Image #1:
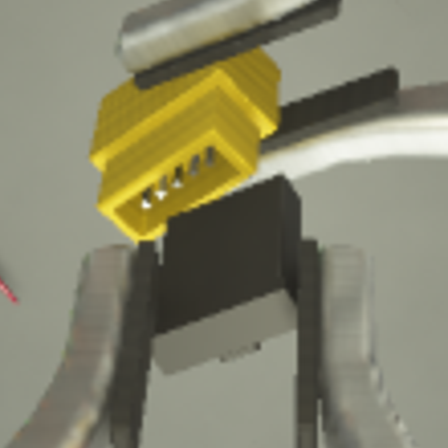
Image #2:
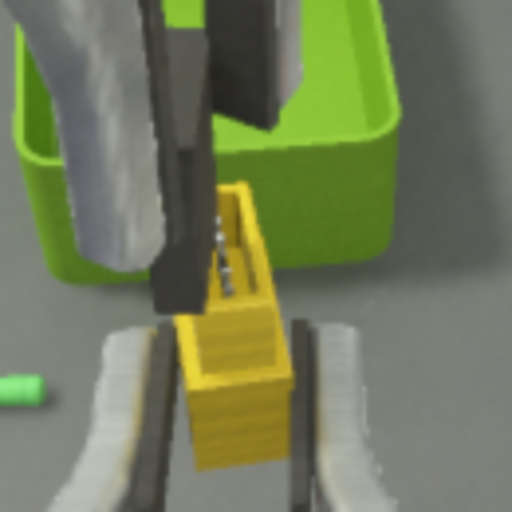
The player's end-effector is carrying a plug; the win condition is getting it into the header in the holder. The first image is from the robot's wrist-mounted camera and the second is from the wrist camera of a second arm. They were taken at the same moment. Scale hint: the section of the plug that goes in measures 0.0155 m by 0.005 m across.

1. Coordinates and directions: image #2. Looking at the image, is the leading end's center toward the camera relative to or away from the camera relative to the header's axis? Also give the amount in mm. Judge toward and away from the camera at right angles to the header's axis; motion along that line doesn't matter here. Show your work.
Image #2: leading end at [187, 259], header at [222, 242]
Image #1: leading end at [233, 209], header at [175, 191]
Let g be the gap along the axis, d the offset away from image #2's camera, and s the offset to the right in image #2
s ≈ -3.6 mm
In image #2 it looks -1.4 mm out along the axis: 0.72 g + 0.69 d + 0.01 s = -1.4
In image #1 it looks 6.9 mm across the axis (right is positive): -0.72 d - 0.69 s = 6.9
Solving: g = 4.0 mm, d = -6.1 mm
So: 6.1 mm toward
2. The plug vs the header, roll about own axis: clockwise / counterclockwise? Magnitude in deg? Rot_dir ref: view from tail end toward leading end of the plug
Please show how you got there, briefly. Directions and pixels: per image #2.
Across its leading end, its midline runs from [162, 258] to [213, 259]
Matched to the header, that would run from [162, 262] to [213, 256]
So it's rolled about 12° clockwise
So: 12 degrees clockwise
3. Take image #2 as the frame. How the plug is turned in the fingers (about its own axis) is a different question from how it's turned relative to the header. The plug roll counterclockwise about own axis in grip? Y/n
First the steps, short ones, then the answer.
Across its leading end, its midline runs from [162, 258] to [213, 259]
Square in the fingers, that would run from [165, 251] to [209, 267]
So it's rolled about 26° counterclockwise
So: yes
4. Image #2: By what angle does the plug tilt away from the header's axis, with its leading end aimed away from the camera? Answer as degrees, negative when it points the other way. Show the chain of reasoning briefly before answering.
Leading end at [187, 259]
20 mm back along its center line: [172, 97]
If it were straight, that would be at [172, 97]
The difference has a component of 0.0 px away from the camera
At about 7.05 px/mm, that's 0.0 / 7.05 = 0.0 mm
Its tail end leans asin(0.0 / 20) = 0° that way
So: 0
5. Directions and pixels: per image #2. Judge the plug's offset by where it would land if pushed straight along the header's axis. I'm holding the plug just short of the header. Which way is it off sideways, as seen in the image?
Left.
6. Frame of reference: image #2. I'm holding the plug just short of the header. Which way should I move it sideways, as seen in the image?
Right.
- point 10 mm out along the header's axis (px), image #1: [168, 244]
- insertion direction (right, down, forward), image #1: [-0.02, -0.61, 0.79]
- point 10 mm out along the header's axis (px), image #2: [217, 169]
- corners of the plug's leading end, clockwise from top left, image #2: [170, 205], [219, 206], [206, 317], [153, 316]
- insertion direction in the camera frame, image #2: [-0.02, 0.70, 0.71]
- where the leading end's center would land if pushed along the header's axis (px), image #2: [190, 287]
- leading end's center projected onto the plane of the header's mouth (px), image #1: [235, 189]
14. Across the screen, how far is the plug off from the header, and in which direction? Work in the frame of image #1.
6.9 mm to the right
